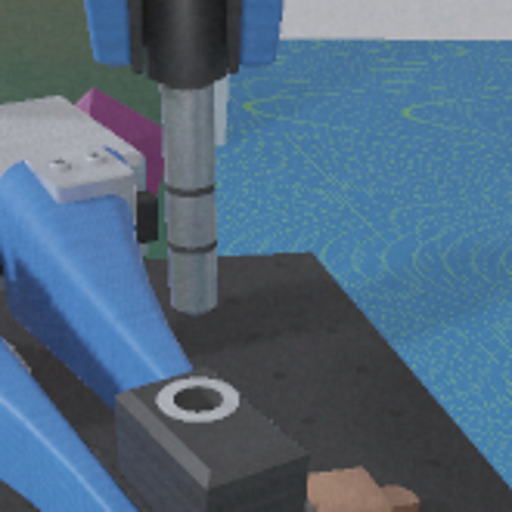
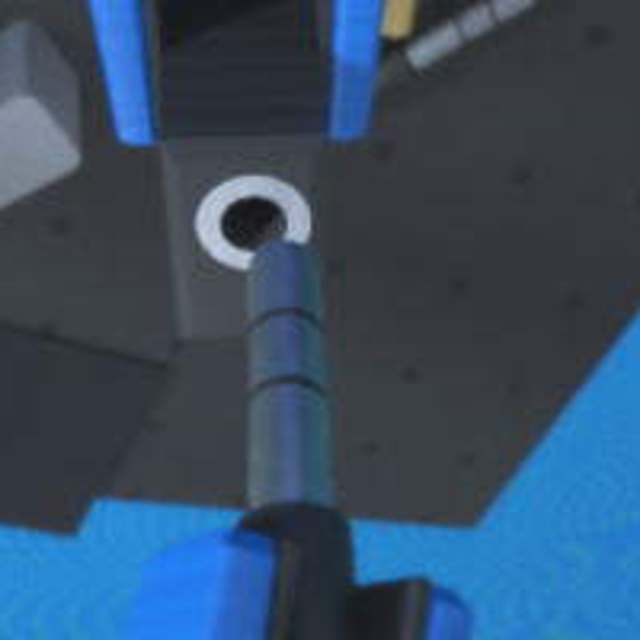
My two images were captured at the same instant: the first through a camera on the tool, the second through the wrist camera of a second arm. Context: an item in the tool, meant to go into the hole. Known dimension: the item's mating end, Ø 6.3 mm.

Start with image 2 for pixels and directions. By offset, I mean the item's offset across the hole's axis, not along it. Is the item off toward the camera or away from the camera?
toward the camera
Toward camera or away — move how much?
5.1 mm away from the camera.
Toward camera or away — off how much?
5.1 mm toward the camera.
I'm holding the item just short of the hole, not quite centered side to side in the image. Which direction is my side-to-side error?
Rightward.
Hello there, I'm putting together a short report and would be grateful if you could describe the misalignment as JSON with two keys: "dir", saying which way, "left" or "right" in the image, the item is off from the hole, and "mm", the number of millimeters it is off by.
{"dir": "right", "mm": 2.7}
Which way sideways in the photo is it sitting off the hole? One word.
right
